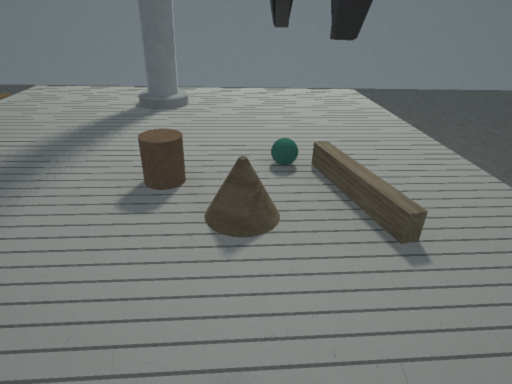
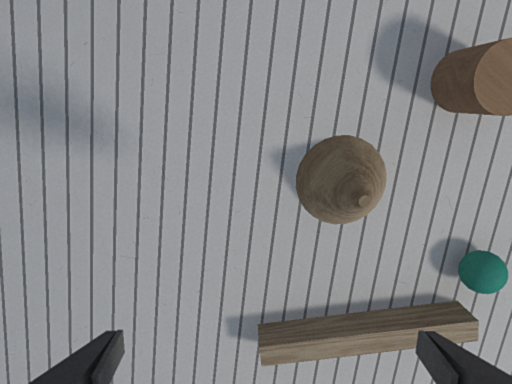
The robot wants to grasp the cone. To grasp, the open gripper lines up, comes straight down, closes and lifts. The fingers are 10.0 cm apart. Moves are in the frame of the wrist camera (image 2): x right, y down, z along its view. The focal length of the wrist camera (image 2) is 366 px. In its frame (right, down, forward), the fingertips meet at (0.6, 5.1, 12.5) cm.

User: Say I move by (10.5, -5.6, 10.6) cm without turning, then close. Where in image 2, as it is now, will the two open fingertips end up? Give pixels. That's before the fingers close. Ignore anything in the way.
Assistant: (352, 183) and (507, 185)

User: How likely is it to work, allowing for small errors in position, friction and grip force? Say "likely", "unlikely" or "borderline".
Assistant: unlikely
